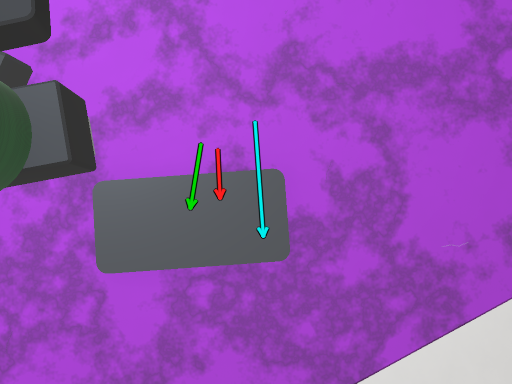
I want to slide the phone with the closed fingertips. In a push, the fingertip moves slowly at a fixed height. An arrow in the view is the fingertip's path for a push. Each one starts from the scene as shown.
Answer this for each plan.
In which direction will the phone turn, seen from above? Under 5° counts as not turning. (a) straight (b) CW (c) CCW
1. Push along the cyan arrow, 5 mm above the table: b
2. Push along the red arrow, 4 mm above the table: b
